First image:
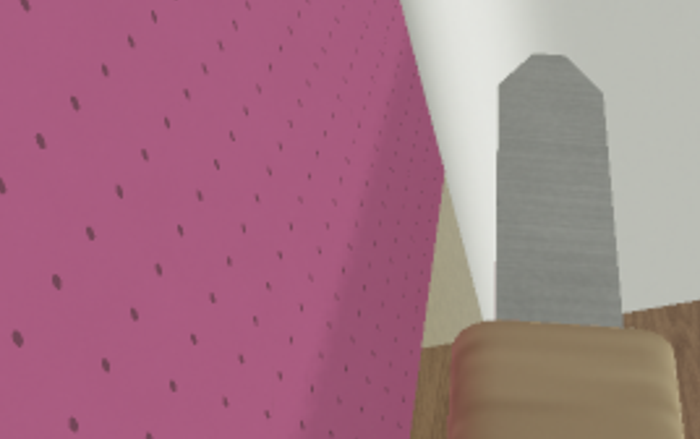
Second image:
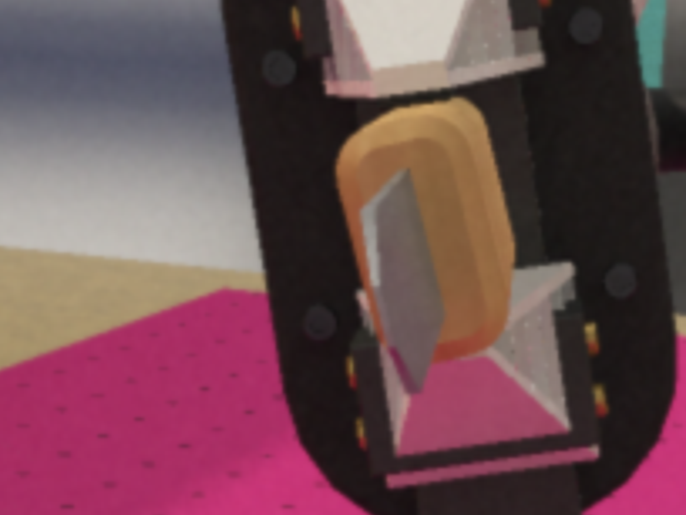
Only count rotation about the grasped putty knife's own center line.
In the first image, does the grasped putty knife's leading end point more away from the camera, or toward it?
Away
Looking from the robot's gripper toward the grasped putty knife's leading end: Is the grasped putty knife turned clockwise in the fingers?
Yes
